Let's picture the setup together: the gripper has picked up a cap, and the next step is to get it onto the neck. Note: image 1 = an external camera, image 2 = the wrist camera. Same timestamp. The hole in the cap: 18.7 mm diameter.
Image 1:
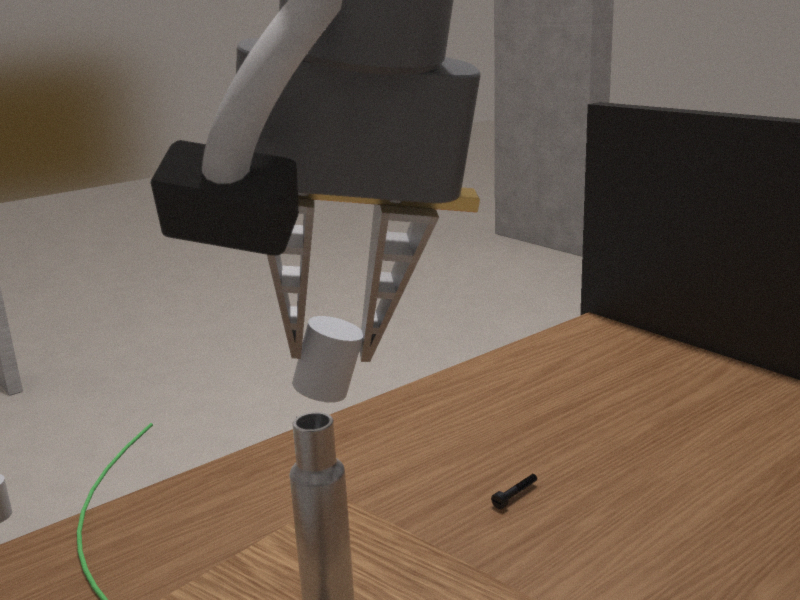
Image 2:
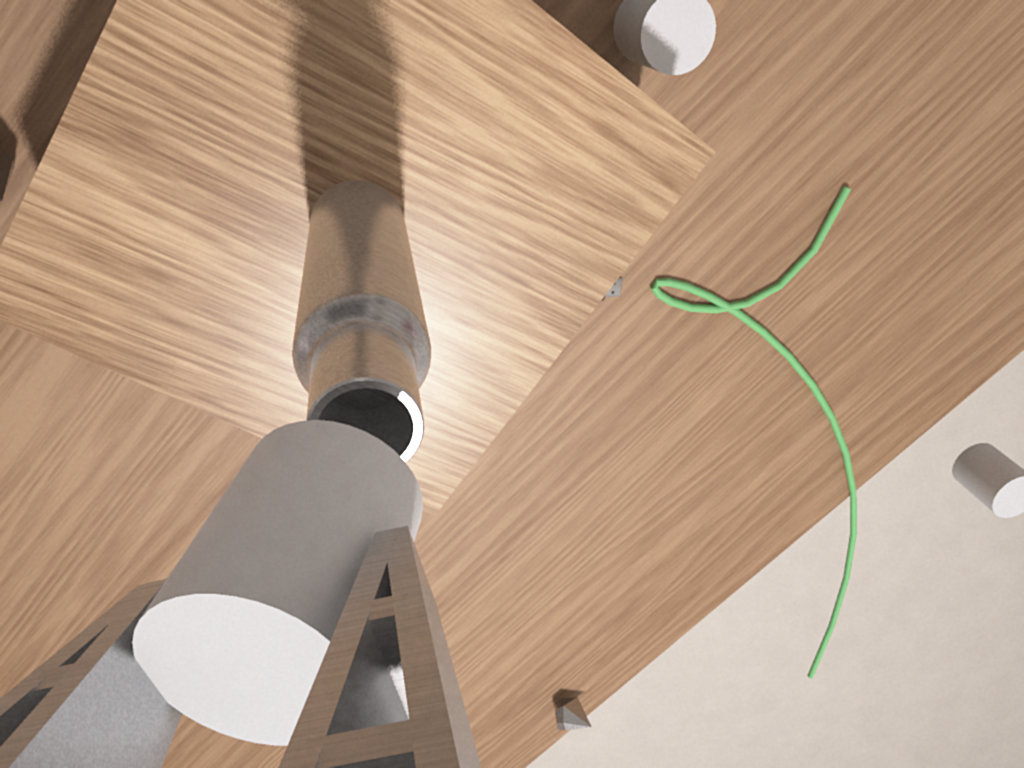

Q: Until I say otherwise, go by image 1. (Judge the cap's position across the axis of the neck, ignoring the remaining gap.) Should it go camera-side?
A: No.

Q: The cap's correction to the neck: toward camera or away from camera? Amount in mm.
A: Away from camera, 2 mm.

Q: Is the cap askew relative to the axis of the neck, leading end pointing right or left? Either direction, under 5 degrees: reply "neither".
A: left

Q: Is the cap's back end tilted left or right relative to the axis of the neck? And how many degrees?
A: 18 degrees right

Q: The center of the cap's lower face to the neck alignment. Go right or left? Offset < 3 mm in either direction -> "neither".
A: left

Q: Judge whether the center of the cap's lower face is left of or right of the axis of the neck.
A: right

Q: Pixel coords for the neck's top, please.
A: x=312, y=421

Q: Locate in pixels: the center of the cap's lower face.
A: x=319, y=389

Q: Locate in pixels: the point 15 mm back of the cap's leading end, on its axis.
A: x=328, y=357

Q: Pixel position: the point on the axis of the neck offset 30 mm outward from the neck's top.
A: x=307, y=357

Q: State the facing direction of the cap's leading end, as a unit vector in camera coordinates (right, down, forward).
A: [-0.27, 0.91, 0.30]

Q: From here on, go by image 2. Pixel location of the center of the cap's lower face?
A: x=335, y=492

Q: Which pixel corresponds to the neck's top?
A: x=365, y=430

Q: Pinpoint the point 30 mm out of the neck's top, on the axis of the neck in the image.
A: x=370, y=565

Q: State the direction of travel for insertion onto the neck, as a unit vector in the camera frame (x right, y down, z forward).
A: [-0.18, -0.47, 0.86]

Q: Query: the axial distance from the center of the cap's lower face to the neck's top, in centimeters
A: 1.6

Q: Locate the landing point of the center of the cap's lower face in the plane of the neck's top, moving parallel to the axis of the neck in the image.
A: x=336, y=429

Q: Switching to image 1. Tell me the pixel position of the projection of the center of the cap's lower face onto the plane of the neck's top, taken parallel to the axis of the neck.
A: x=322, y=422
